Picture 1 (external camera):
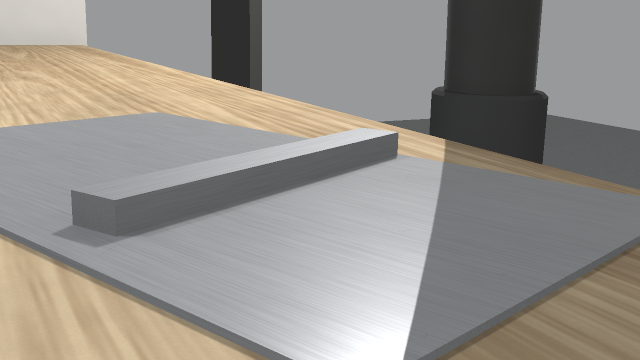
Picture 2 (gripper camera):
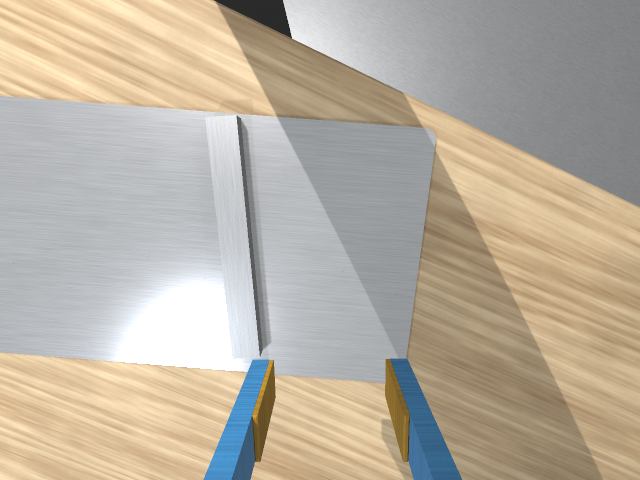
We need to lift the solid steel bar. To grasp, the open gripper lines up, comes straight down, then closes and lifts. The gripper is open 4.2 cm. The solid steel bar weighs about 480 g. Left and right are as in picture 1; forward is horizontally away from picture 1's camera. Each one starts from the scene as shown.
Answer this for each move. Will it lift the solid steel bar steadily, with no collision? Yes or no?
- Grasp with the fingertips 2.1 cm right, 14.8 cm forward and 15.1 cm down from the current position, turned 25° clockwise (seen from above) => No
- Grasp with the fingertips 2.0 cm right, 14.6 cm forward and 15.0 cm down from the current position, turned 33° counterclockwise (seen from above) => No
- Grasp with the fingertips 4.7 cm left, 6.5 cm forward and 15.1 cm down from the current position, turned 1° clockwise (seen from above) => Yes
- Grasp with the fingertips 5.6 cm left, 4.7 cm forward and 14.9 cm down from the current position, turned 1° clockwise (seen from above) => Yes
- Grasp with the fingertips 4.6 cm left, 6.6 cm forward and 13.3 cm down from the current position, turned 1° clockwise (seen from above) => No
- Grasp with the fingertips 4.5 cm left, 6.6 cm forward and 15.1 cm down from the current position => Yes
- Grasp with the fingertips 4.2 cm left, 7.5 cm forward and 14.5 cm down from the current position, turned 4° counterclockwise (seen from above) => Yes
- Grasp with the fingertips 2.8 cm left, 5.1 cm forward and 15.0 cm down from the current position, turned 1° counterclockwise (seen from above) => No
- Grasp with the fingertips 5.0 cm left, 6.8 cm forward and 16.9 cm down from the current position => No
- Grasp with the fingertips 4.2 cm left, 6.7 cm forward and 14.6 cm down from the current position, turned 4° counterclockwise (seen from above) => Yes
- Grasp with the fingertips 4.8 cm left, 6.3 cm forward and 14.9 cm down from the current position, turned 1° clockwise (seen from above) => Yes
